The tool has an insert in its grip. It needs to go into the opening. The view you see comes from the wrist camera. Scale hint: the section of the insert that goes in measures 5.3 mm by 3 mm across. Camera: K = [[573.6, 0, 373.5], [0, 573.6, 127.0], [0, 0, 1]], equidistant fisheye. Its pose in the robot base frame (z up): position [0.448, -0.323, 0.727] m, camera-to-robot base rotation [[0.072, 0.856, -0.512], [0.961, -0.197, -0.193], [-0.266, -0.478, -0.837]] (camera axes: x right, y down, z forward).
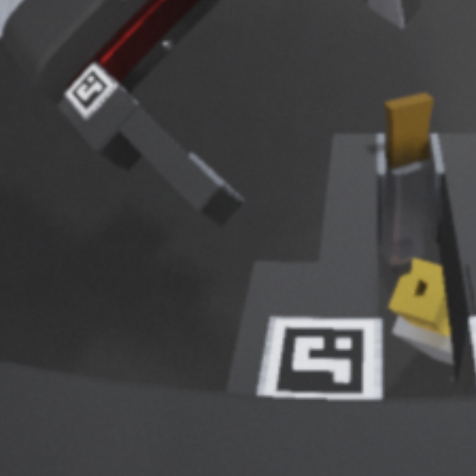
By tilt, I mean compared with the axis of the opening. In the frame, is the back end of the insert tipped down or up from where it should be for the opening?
up
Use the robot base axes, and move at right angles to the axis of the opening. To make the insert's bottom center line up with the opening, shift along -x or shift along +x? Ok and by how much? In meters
+x, 0.001 m
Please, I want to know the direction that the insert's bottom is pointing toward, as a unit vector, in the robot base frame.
[0.49, -0.27, -0.83]
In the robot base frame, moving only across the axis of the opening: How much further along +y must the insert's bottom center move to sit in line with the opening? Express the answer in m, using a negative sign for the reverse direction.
+0.001
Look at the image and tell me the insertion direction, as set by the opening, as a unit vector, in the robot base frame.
[0.00, 0.00, -1.00]
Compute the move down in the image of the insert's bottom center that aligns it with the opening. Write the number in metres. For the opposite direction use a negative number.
+0.001
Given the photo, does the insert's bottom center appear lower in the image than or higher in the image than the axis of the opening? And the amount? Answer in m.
Higher, 0.001 m
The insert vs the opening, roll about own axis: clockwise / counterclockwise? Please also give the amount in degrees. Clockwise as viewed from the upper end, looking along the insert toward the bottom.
Can't tell exactly from this view: somewhere between 42° clockwise and 13° clockwise. A closer look or another angle would help.
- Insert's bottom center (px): [402, 272]
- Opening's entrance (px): [420, 288]
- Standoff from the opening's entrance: 0.019 m
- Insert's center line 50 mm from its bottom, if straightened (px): [345, 207]
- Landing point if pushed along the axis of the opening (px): [415, 287]
